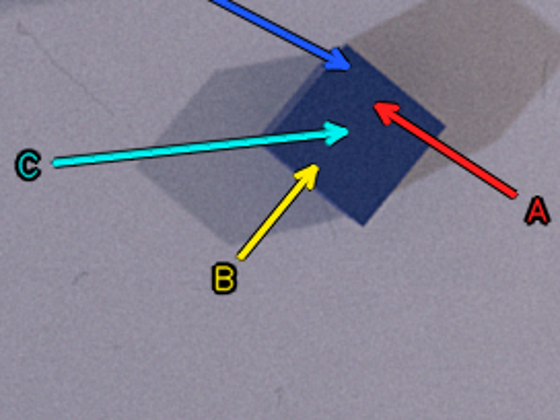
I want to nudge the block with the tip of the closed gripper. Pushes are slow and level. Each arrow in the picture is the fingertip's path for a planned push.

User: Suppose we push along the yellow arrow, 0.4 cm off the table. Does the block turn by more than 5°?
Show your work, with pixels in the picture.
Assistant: The push goes from (241, 256) to (314, 168).
In the picture, it goes mostly up.
The center of mass is at (346, 134). Projected to the push's height, it's at (341, 133).
The push's line passes through the center of mass.
Pushing up, through the center of mass, slides it with almost no turn.
Answer: No
